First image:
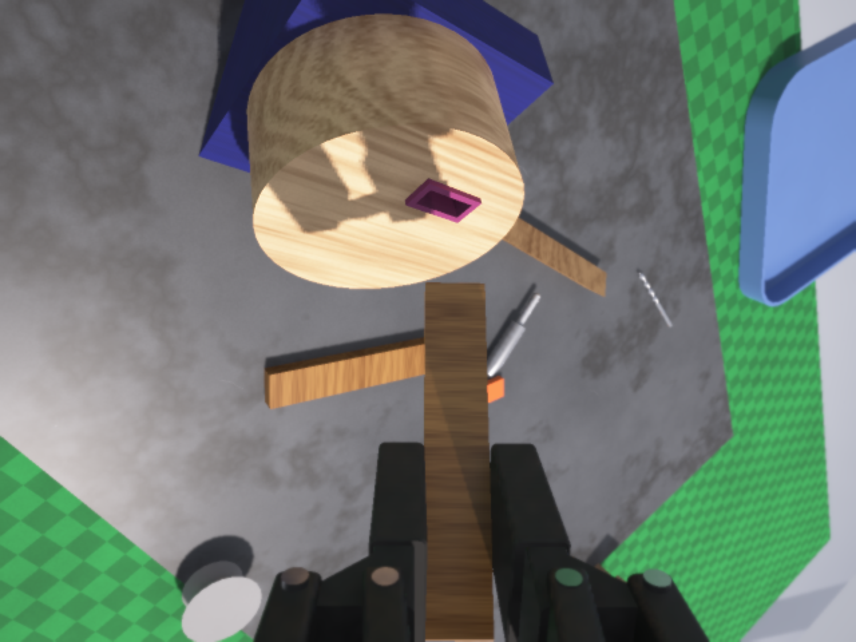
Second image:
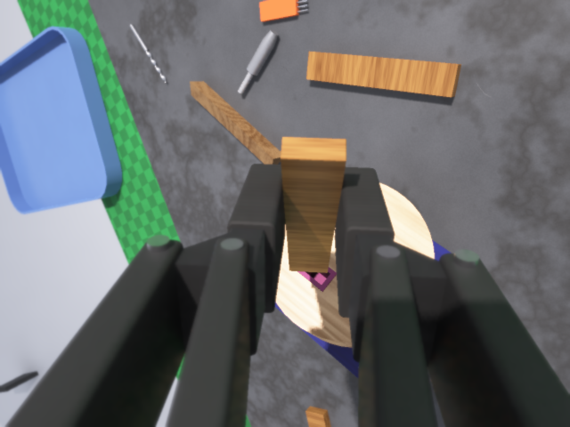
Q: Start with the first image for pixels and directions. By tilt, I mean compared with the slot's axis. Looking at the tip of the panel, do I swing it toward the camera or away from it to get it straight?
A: Away

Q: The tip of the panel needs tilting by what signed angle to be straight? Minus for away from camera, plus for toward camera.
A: -4.4°

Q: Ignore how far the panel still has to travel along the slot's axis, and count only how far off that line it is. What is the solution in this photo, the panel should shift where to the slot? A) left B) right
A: B

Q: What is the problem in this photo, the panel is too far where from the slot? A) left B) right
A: A

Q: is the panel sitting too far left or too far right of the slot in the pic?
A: too far left

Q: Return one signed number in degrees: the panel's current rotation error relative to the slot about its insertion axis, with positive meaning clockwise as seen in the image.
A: -37.6

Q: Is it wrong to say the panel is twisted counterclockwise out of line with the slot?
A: No

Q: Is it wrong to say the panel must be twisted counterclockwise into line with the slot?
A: Yes

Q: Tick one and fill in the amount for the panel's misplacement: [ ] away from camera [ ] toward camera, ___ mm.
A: Toward camera, 6 mm

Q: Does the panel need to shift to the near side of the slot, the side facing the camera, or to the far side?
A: far

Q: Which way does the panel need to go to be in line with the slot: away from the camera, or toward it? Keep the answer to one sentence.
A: It needs to go away from the camera.

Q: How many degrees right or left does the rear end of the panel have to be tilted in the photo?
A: 10.3° right.

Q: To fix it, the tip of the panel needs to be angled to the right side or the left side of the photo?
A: It needs to be angled to the left side.
